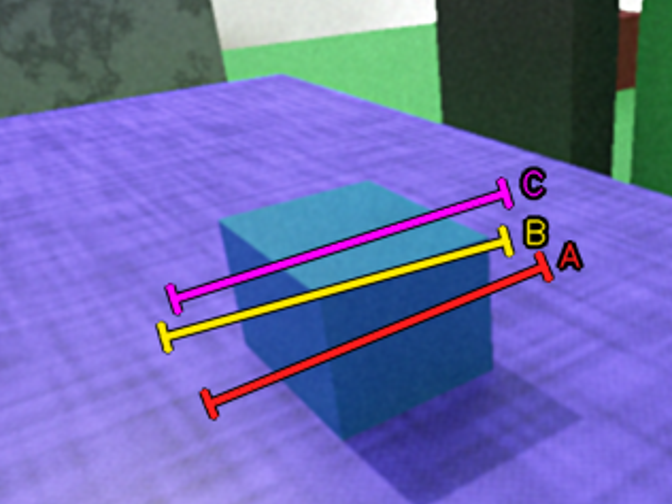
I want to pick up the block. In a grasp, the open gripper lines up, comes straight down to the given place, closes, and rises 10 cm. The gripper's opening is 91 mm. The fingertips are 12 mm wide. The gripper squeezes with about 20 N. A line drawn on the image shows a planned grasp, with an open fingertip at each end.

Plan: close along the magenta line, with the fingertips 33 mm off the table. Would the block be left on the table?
No
